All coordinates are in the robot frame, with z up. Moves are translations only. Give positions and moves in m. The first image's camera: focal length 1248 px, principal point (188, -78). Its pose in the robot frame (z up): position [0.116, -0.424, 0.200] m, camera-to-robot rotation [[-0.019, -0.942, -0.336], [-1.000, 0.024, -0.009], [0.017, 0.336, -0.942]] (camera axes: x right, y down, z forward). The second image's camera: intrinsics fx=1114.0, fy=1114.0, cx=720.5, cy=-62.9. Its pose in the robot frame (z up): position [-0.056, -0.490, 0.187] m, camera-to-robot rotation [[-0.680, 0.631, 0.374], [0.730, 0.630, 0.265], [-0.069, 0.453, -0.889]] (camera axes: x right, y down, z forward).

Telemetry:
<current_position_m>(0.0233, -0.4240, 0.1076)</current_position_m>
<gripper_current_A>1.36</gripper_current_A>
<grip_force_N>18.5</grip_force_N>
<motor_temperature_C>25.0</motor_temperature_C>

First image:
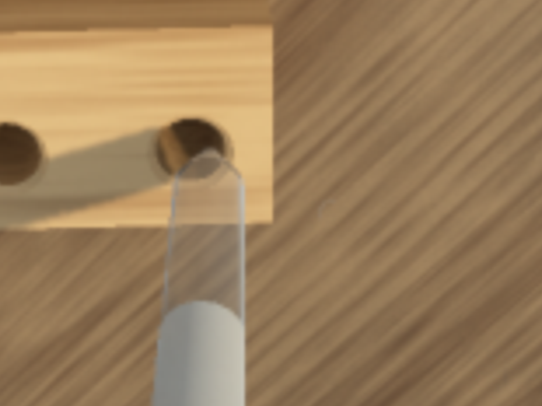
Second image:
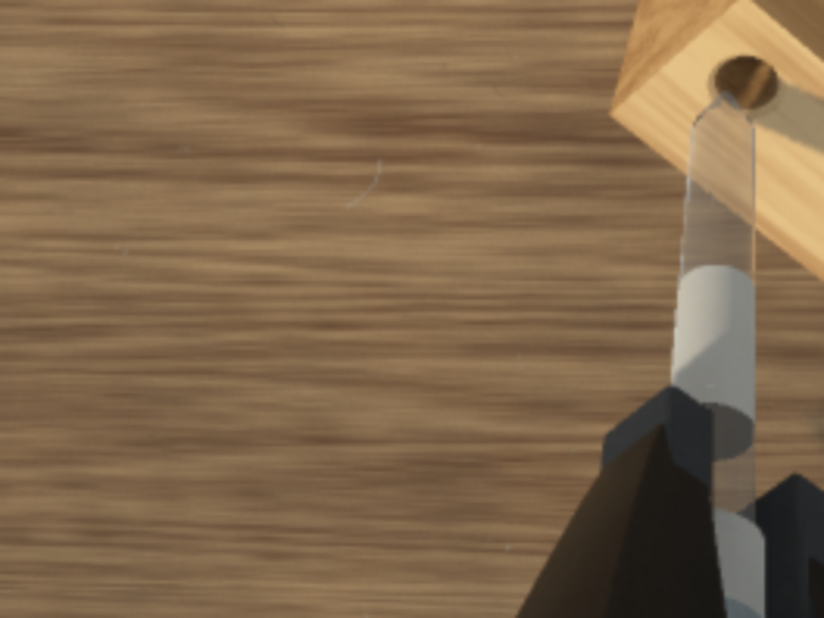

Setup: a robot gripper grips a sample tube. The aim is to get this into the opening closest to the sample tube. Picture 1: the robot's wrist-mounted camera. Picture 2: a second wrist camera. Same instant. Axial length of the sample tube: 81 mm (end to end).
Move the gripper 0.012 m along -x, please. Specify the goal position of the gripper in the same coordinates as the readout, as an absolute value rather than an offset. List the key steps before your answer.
Now at (0.0233, -0.4240, 0.1076)
Move by (-0.0120, 0.0000, 0.0000)
x: 0.0233 - 0.0120 = 0.0113
y: -0.4240 + 0.0000 = -0.4240
z: 0.1076 + 0.0000 = 0.1076
Final answer: (0.0113, -0.4240, 0.1076)

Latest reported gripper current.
1.36 A
